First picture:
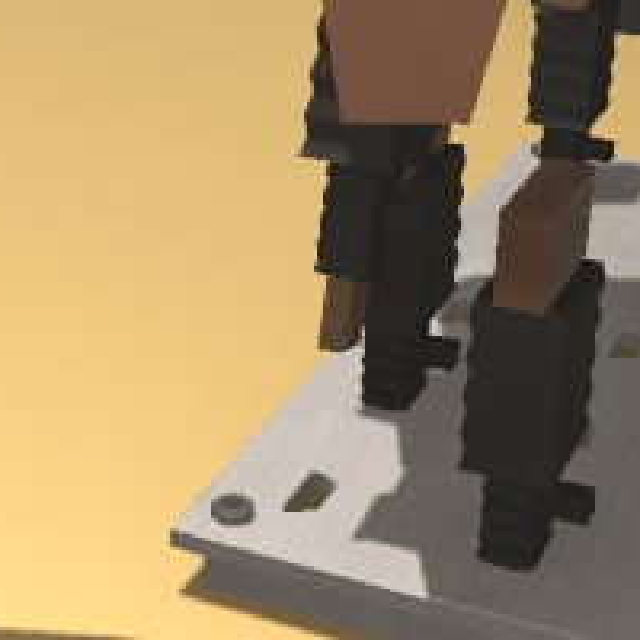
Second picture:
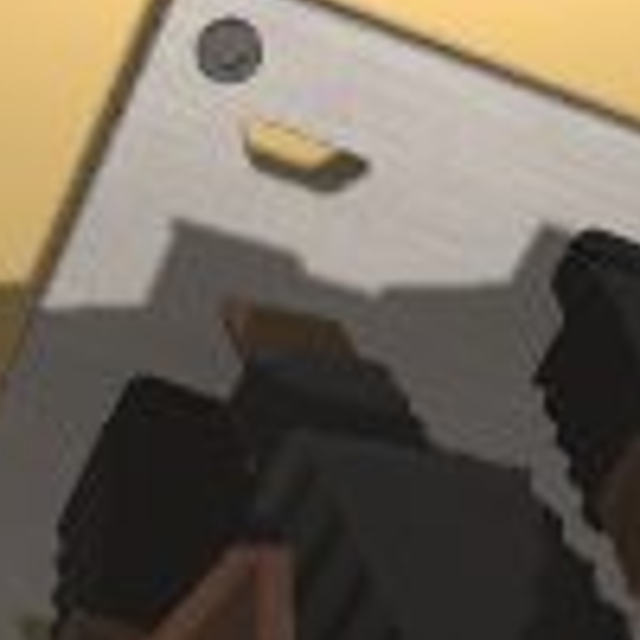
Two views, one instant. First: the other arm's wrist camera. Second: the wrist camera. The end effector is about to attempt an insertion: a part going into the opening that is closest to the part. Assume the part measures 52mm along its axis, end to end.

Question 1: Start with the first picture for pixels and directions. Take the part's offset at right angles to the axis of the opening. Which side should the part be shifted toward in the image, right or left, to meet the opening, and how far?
Left, 2.6 mm
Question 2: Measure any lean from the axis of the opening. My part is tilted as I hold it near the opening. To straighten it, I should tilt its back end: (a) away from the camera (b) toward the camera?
b
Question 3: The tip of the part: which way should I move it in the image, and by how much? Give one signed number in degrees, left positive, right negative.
-5.6°
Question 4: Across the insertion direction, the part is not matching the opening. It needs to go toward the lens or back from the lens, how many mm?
Back from the lens, 3.2 mm.
